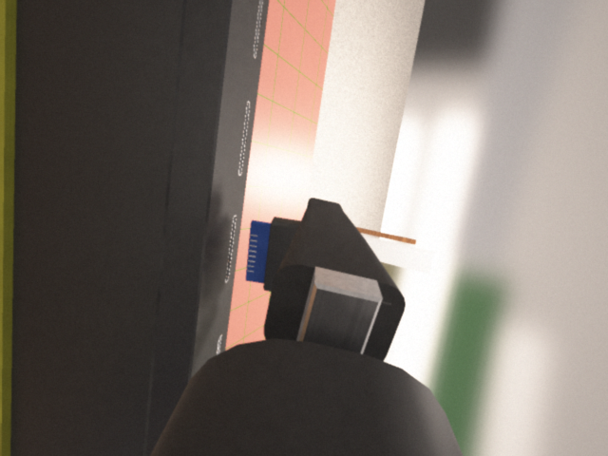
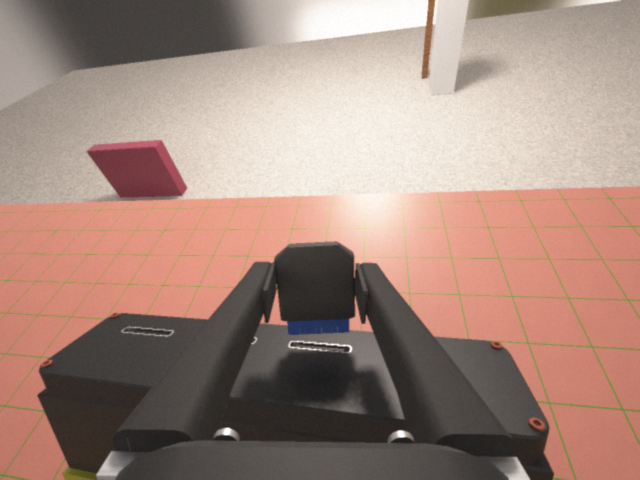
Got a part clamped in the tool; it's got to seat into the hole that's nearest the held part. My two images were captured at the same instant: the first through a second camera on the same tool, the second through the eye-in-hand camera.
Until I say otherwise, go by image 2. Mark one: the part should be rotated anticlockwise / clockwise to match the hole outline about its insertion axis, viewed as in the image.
clockwise

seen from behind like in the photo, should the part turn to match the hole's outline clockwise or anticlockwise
clockwise

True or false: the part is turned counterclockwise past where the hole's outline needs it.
True
